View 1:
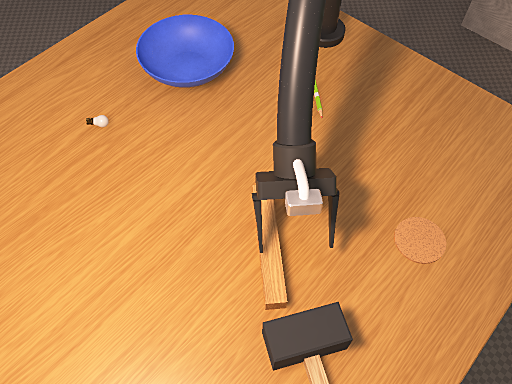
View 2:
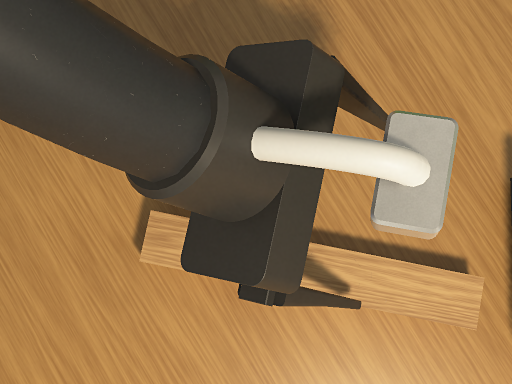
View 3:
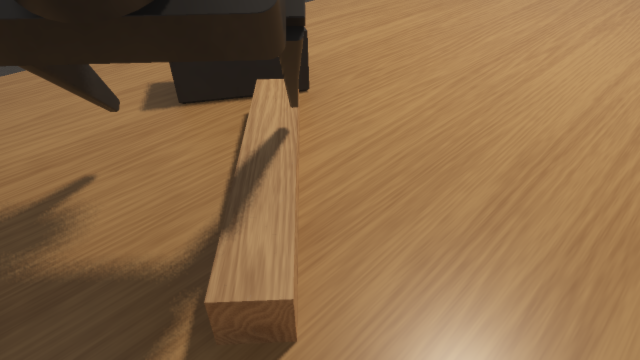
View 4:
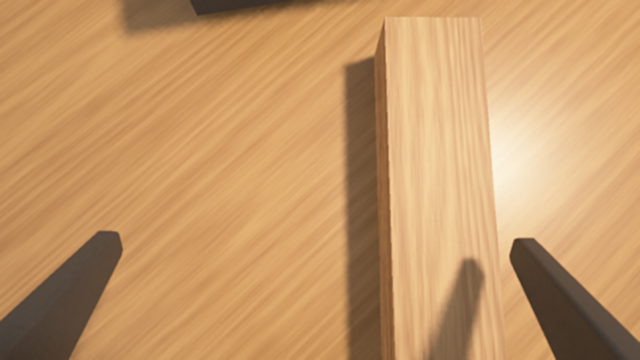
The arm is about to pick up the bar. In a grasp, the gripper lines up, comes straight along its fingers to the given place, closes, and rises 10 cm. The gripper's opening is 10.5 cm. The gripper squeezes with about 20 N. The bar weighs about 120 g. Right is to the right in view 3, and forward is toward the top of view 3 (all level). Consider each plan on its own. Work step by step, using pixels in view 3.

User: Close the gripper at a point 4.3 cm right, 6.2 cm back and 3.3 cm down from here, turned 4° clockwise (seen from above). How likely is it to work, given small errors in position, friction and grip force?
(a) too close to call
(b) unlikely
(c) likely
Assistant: Open fingertips: (173, 206) and (366, 210)
Their height above the table: 1.1 cm
Way in: clear.
The fingers overlap it by 2.5 cm from their tips.
Width at the pads: 3.4 cm
Once gripped, the pads press on it about 5° from head-on.
Weight: about 120 g
Center of mass: (270, 168)
The pads can hold that.
Answer: c

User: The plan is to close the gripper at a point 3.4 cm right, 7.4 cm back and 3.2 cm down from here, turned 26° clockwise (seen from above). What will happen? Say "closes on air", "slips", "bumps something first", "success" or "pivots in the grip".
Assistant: Open fingertips: (169, 198) and (344, 254)
Their height above the table: 1.2 cm
Way in: clear.
The fingers overlap it by 2.4 cm from their tips.
Width at the pads: 4.4 cm
Once gripped, the pads press on it about 25° from head-on.
Weight: about 120 g
Center of mass: (270, 168)
That's more twist than the pads can resist.
Answer: pivots in the grip

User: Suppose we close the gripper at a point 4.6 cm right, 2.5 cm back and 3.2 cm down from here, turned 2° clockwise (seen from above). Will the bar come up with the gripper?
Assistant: Open fingertips: (194, 170) and (365, 169)
Their height above the table: 1.1 cm
Way in: clear.
The fingers overlap it by 2.5 cm from their tips.
Width at the pads: 3.3 cm
Once gripped, the pads press on it head-on.
Weight: about 120 g
Center of mass: (270, 168)
The pads can hold that.
Answer: Yes

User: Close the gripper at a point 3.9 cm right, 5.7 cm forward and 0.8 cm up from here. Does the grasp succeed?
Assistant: Open fingertips: (202, 59) and (348, 55)
Their height above the table: 5.2 cm
Way in: clear.
Between the pads: nothing. They close 2.9 cm short of it.
Answer: No

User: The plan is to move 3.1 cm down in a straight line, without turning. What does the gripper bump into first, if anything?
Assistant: Path of the gripper's tip: (205, 103) to (213, 146)
Height above the table: 4.4 cm to 1.3 cm
After 1.5 cm, a finger hits the bar at (296, 127).
Answer: The bar

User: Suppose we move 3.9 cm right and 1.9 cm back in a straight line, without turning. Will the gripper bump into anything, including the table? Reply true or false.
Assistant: Path of the gripper's tip: (205, 103) to (264, 116)
Height above the table: 4.4 cm to 4.4 cm
Nothing is in the way.
Answer: false
